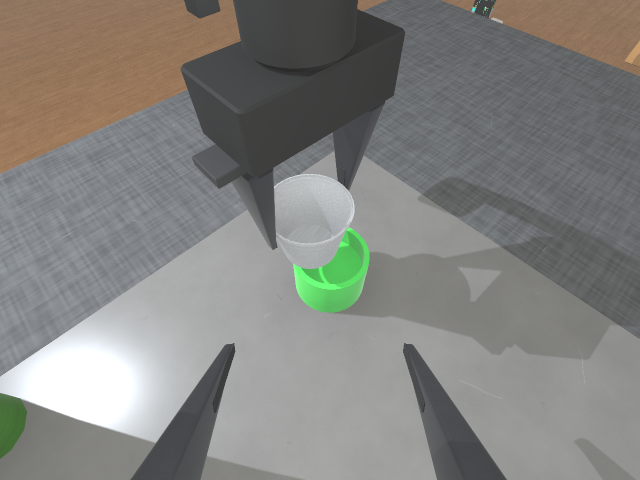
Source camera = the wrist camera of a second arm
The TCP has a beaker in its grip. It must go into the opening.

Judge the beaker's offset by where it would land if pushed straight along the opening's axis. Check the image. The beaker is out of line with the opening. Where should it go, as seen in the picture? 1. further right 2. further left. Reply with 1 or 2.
1
